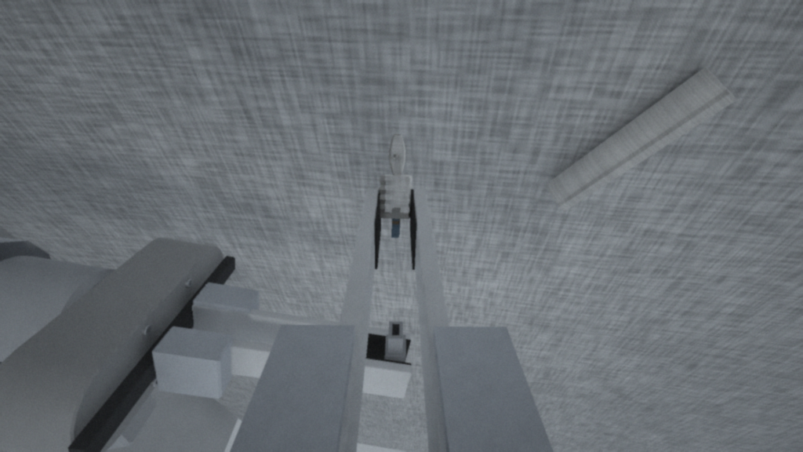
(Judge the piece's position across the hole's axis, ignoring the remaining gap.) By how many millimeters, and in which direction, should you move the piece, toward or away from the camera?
1.7 mm toward the camera

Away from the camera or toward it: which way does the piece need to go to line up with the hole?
toward

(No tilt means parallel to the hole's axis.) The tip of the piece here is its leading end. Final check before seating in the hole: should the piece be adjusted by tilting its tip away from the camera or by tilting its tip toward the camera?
It should be adjusted by tilting its tip 18° away from the camera.

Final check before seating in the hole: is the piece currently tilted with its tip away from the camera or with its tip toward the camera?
It is tilted with its tip 18° toward the camera.
